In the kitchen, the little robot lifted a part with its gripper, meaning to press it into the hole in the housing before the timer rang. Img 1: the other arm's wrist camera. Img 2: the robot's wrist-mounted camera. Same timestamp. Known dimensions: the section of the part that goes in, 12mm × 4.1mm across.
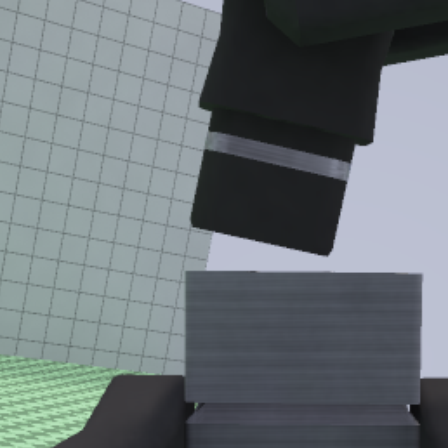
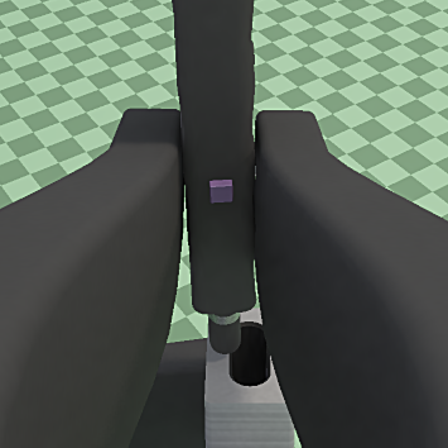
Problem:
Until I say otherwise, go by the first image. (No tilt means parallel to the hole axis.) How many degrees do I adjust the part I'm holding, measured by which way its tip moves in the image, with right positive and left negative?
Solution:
12°

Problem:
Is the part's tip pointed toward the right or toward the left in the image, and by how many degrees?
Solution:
Toward the left, 12°

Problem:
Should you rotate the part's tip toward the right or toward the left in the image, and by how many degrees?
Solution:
Toward the right, 12°

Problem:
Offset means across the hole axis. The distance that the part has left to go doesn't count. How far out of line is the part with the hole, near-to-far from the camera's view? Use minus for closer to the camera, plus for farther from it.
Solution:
-3 mm

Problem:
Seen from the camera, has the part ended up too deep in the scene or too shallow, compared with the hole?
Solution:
Too shallow

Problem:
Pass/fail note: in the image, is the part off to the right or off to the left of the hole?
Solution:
Off to the left

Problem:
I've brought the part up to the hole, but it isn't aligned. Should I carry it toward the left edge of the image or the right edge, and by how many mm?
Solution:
The right edge, 4 mm
